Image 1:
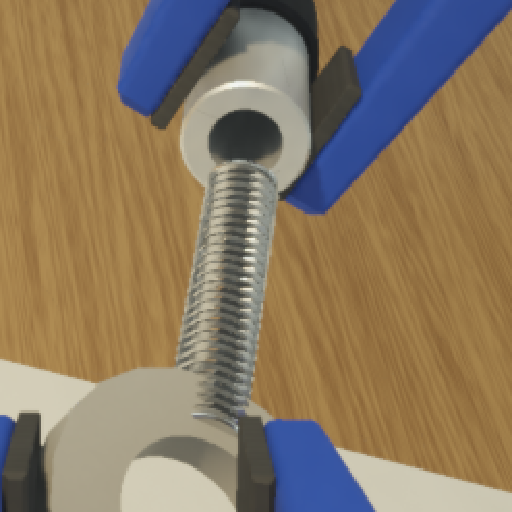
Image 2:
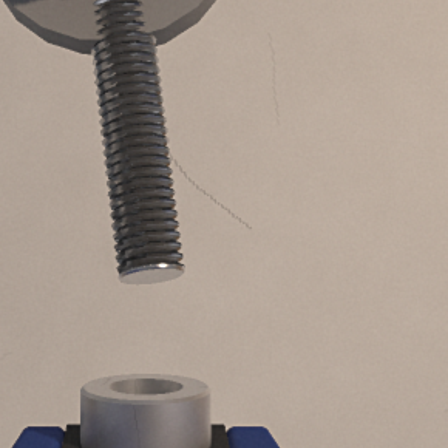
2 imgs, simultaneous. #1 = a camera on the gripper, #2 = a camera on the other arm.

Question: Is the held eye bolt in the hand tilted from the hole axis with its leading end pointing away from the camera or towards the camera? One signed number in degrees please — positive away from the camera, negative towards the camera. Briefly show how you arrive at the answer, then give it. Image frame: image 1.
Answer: If it were straight, the held eye bolt would be seen about 26° from end-on
It's seen about 47° from end-on
Its back end leans 47 - 26 = 21° away from the camera, so its leading end points towards the camera
Answer: -21
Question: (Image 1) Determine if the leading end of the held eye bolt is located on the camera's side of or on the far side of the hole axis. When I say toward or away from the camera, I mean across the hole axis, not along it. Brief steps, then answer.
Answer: Image 1: leading end at (243,182), hole at (245,143)
Image 2: leading end at (151,276), hole at (145,386)
Let g be the gap along the axis, d the offset away from image 1's camera, and s the offset to the right in image 1
s ≈ 0.0 mm
In image 1 it looks 4.3 mm out along the axis: 0.42 g + 0.91 d = 4.3
In image 2 it looks 12.4 mm out along the axis: 0.98 g + 0.18 d - 0.11 s = 12.4
Solving: g = 12.9 mm, d = -1.2 mm
Answer: Camera's side
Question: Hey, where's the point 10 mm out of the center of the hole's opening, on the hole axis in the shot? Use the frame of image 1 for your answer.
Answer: (243,181)
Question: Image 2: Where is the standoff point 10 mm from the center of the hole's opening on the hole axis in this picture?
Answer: (145,301)
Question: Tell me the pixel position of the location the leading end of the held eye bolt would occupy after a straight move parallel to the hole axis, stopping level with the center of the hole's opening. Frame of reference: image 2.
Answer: (151,388)
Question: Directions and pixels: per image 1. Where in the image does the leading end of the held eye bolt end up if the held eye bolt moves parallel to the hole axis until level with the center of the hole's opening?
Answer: (245,133)
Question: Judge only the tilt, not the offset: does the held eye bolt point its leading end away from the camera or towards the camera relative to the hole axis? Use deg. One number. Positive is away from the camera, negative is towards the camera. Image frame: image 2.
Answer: -20
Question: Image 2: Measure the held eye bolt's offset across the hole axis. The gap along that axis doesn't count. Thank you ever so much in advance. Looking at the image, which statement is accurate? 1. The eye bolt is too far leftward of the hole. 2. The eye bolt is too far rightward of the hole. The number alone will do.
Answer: 2
